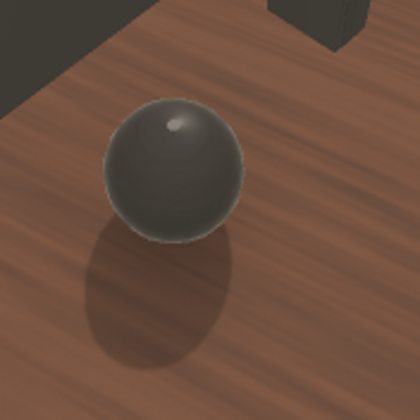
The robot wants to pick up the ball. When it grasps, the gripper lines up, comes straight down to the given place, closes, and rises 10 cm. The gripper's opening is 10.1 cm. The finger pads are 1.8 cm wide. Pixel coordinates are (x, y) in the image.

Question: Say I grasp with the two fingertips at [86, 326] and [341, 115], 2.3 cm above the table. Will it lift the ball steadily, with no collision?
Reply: No.
